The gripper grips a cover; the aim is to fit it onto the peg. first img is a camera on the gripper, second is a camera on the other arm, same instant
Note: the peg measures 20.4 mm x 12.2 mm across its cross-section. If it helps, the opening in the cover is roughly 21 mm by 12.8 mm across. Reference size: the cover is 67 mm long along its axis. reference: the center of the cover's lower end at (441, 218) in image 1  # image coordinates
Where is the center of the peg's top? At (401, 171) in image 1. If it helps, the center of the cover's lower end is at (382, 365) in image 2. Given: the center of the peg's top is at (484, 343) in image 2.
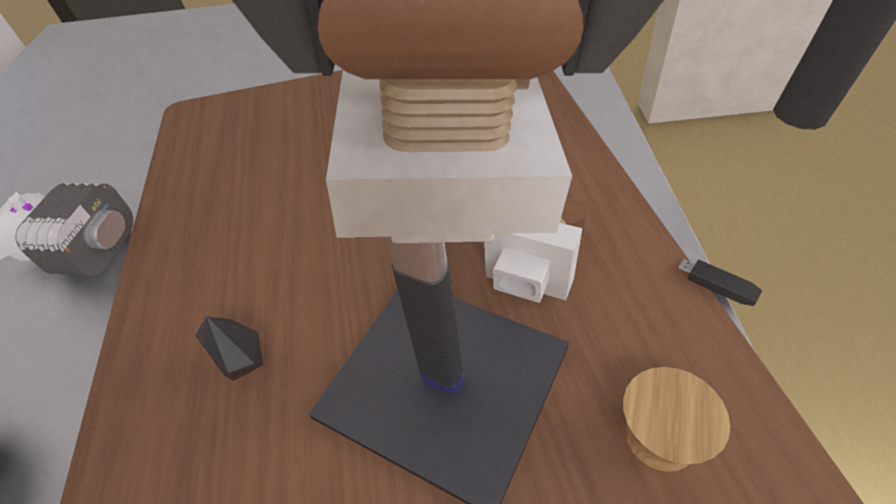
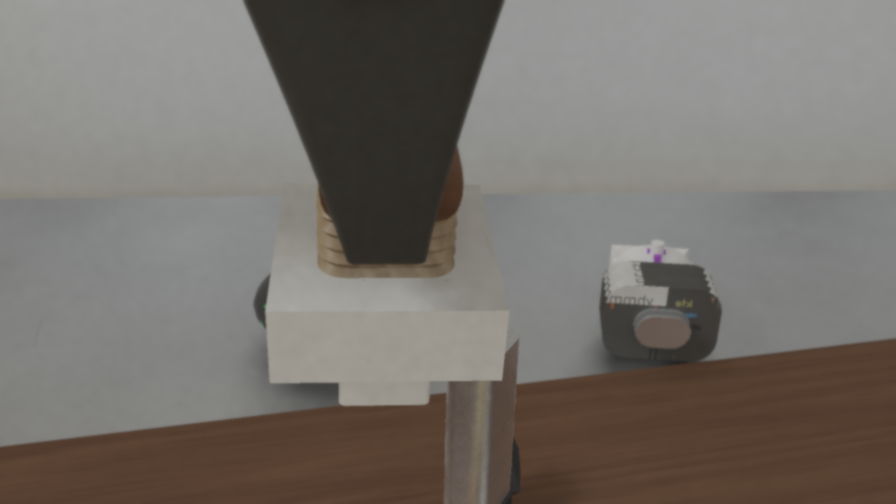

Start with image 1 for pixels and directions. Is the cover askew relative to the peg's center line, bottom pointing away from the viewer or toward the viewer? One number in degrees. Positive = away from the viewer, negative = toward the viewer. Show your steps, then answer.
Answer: If it were straight, the cover would be seen about 45° from end-on
It's seen about 46° from end-on
Its rear end leans 46 - 45 = 1° away from the viewer, so its bottom points toward the viewer
So: -1

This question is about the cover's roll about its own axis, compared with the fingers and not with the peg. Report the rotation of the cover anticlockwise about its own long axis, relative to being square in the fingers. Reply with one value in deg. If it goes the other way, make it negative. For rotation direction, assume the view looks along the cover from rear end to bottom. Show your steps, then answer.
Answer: Across its bottom, its midline runs from (392, 219) to (490, 217)
Square in the fingers, that would run from (392, 216) to (490, 219)
So it's rolled about 4° anticlockwise
So: 4

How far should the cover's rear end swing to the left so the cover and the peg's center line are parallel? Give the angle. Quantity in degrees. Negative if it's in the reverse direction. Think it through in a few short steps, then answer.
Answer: Bottom at (441, 218)
50 mm back along its center line: (447, 39)
If it were straight, that would be at (418, 43)
The difference has a component of 29.5 px to the right
At about 4.96 px/mm, that's 29.5 / 4.96 = 5.9 mm
Its rear end leans asin(5.9 / 50) = 7° that way, so its bottom points to the left
So: 7

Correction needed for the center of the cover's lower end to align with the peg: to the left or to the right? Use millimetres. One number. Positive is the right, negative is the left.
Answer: -9.1

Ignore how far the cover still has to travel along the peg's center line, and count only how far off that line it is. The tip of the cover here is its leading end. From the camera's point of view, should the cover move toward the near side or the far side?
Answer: Toward the far side.

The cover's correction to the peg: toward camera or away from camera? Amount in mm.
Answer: Away from camera, 24.7 mm.

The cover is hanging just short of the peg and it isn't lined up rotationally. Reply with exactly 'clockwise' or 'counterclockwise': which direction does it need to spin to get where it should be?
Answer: clockwise

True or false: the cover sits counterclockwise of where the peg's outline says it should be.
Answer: True.
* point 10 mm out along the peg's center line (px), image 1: (396, 145)
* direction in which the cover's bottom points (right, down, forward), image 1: [-0.03, 0.67, 0.74]
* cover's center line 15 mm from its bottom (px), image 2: (384, 309)
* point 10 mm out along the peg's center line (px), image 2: (485, 305)
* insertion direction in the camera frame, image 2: [-0.02, 0.90, 0.43]
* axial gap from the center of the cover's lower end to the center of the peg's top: 1.8 mm
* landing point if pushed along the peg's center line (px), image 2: (382, 372)
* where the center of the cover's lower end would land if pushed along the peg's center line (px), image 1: (442, 222)

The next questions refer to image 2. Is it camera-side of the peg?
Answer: Yes.

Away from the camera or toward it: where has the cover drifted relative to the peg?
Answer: Toward it

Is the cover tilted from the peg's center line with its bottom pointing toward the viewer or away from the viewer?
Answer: away

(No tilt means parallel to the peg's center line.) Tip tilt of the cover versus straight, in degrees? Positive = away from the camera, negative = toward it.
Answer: +7°
